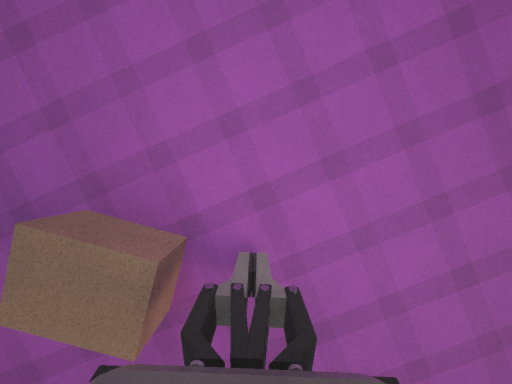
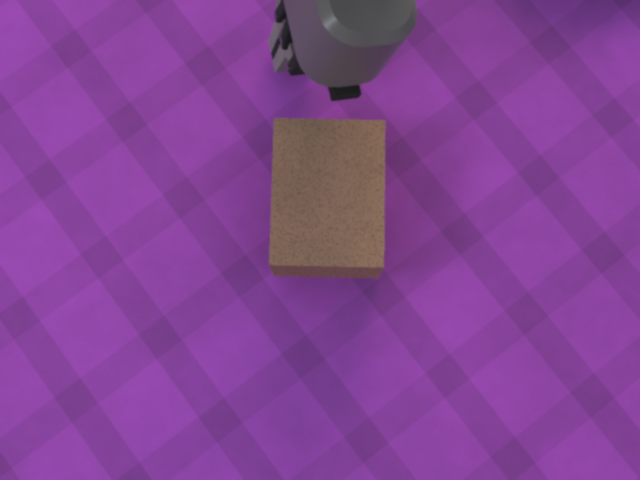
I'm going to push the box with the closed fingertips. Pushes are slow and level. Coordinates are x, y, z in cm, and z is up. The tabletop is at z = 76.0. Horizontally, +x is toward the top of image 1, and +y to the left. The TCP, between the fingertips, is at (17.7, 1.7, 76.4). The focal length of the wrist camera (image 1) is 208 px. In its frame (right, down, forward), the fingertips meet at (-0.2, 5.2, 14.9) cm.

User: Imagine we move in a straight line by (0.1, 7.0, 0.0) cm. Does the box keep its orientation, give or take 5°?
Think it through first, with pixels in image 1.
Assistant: The push goes from (253, 265) to (156, 263).
In image 1, it goes mostly left.
The center of mass is at (106, 274). Projected to the push's height, it's at (124, 262).
The push's line passes through the center of mass.
Pushing left, through the center of mass, slides it with almost no turn.
Answer: Yes.

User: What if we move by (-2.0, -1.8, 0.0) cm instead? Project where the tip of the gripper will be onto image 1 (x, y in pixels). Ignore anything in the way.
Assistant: (277, 291)
